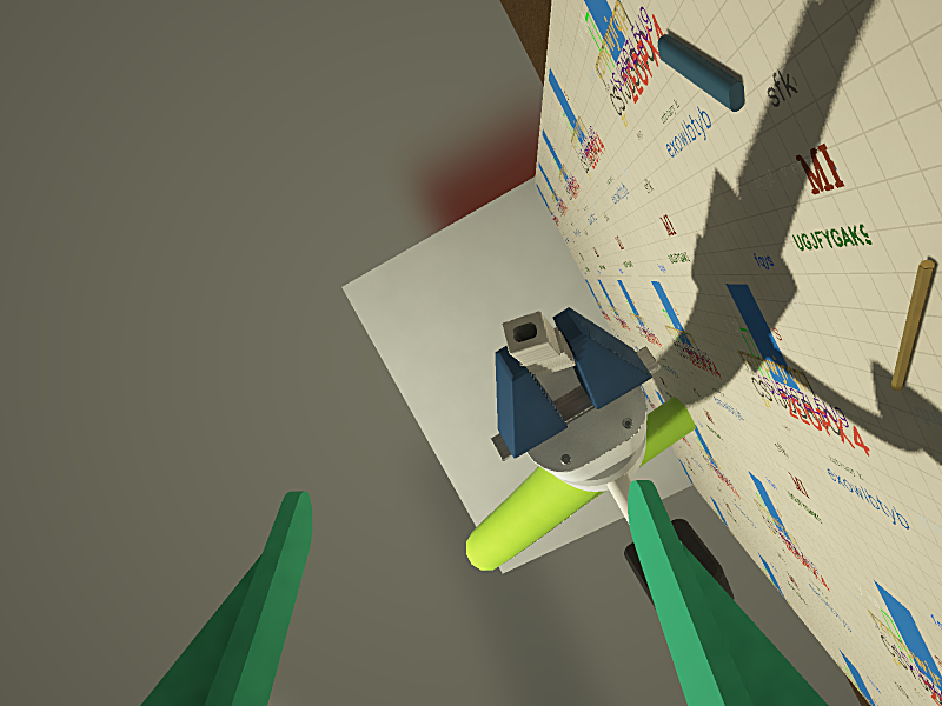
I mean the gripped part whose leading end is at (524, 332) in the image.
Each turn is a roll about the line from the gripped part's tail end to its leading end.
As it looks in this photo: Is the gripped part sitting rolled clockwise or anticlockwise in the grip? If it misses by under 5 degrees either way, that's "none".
clockwise
